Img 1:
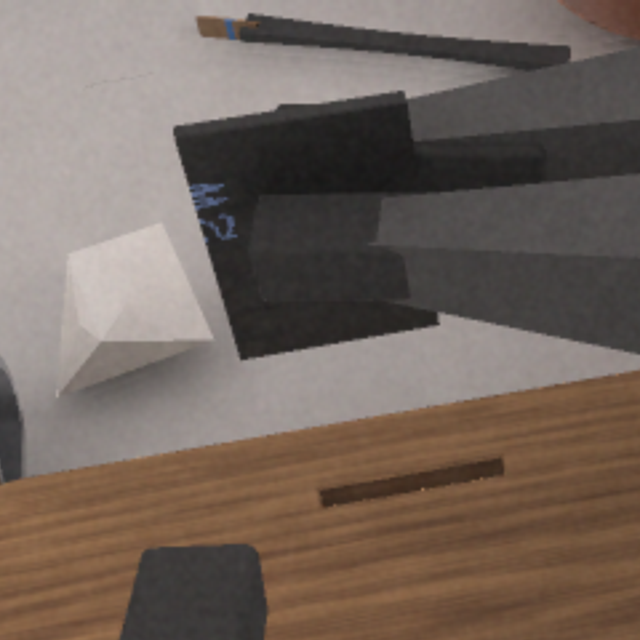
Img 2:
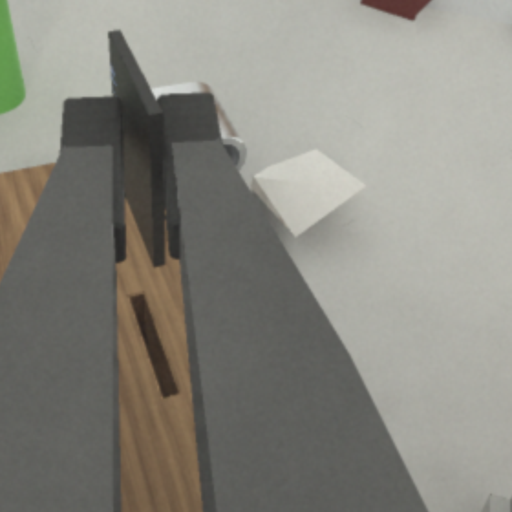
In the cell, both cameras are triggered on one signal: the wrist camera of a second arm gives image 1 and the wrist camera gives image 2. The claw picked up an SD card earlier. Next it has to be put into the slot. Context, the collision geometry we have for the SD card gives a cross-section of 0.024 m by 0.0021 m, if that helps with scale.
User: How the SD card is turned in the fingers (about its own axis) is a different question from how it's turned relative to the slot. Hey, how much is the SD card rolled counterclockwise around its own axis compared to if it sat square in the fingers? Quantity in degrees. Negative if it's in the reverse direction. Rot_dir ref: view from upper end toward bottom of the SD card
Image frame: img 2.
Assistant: 14
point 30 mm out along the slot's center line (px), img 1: (382, 318)
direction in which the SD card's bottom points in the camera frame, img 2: [-0.02, 0.78, 0.63]
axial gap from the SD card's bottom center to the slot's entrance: 28 mm
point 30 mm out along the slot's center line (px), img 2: (148, 232)
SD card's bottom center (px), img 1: (340, 337)
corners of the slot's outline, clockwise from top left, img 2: (128, 295), (143, 292), (179, 392), (162, 397)

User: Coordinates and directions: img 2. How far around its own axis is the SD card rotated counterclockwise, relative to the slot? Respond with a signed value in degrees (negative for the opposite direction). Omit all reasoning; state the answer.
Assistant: 1
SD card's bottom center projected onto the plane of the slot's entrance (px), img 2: (144, 320)

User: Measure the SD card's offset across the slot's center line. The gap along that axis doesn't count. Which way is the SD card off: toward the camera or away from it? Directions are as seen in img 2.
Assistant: Away from the camera, 5 mm.

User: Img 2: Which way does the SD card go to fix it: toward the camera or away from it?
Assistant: Toward the camera, 5 mm.
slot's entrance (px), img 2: (152, 341)
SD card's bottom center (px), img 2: (140, 219)

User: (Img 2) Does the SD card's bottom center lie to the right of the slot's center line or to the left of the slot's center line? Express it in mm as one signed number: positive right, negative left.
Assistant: -1

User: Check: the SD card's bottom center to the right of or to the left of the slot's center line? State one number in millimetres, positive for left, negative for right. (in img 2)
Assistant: 1
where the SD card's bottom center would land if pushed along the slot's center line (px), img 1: (373, 488)
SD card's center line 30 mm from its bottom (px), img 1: (294, 129)
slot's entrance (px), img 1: (412, 480)
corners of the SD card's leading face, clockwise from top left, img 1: (239, 349), (436, 314), (439, 326), (240, 361)
